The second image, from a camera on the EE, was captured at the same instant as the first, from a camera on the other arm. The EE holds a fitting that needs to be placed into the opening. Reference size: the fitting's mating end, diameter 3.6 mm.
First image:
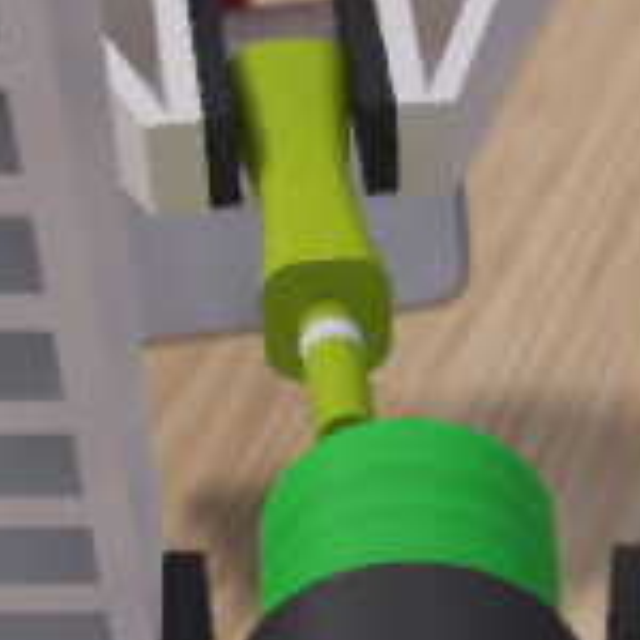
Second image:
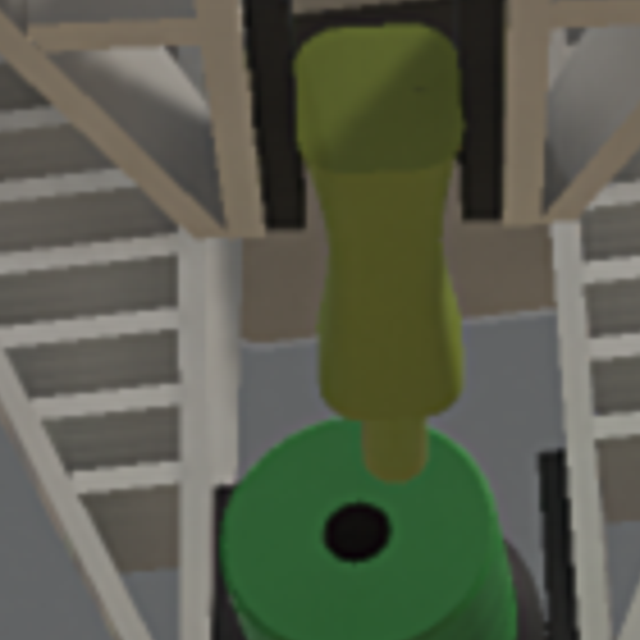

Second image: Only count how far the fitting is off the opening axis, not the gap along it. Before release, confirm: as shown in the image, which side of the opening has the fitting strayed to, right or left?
Right
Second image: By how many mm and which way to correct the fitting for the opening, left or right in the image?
3 mm left
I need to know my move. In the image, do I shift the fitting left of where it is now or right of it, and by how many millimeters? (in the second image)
Left of it, 3 mm
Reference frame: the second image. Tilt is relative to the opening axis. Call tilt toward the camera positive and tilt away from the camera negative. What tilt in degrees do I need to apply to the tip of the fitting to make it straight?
+2°
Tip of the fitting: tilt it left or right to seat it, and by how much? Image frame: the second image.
Right by 6°
